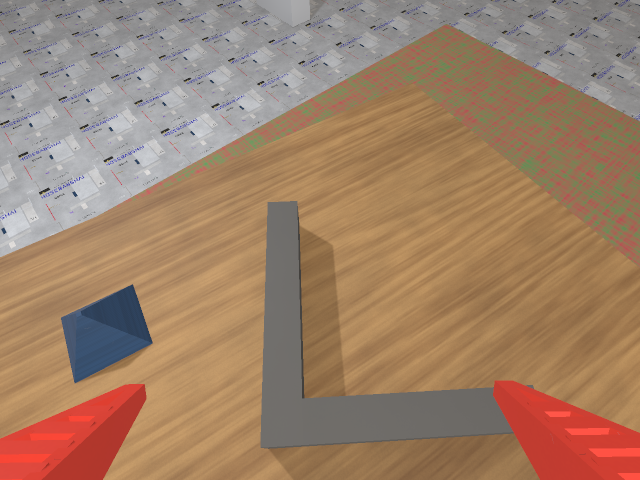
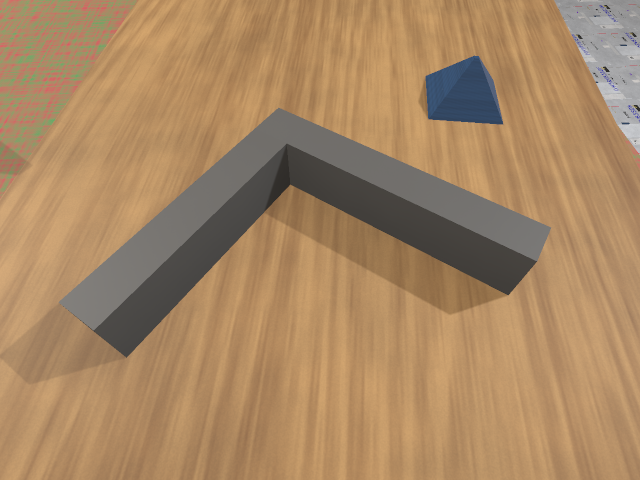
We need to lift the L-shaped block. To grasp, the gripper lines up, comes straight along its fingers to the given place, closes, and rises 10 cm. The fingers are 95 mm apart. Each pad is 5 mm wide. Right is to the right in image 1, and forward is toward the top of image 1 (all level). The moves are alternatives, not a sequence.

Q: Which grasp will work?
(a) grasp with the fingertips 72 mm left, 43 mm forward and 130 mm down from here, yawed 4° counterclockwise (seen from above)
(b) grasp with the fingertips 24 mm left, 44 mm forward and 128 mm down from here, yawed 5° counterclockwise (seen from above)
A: (b)

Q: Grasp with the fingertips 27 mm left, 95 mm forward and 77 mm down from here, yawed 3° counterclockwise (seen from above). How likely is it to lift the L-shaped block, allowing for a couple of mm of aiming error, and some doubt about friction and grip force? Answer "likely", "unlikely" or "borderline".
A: unlikely

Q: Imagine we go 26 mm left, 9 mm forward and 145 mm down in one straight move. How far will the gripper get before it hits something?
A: About 109 mm

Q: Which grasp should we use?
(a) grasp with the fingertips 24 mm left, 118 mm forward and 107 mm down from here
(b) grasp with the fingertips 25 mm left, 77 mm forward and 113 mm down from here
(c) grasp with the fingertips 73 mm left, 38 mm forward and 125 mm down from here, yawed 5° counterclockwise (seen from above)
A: (b)
